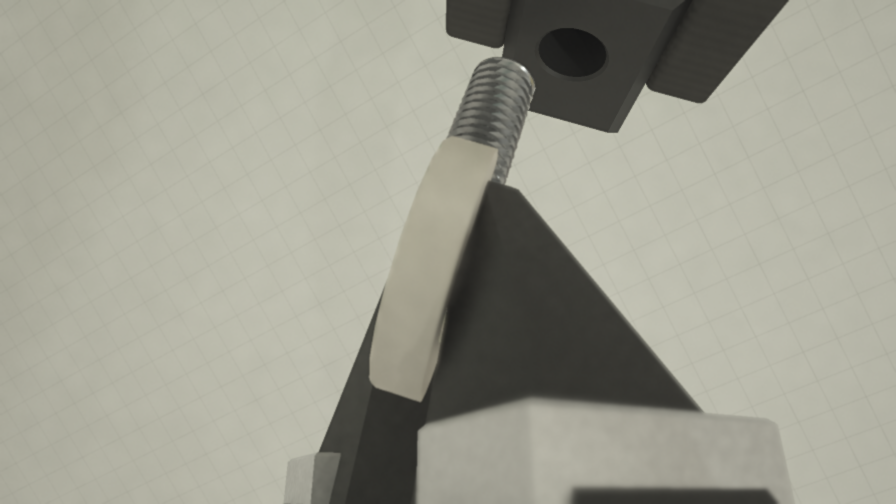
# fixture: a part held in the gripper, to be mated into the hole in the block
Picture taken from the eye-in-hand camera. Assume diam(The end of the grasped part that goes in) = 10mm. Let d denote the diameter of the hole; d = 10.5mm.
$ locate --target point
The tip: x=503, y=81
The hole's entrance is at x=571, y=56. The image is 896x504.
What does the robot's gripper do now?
Swing the part's tail end 7° farther from the camera, pivoting on its tip. Move the part 8.7 mm right. Then push it straight in.
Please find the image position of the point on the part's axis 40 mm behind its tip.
x=420, y=315
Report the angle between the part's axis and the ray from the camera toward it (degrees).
45°
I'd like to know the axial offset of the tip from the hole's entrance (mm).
7.8 mm
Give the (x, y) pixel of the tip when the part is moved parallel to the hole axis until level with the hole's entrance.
x=516, y=41
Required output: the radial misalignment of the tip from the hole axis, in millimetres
8.7 mm
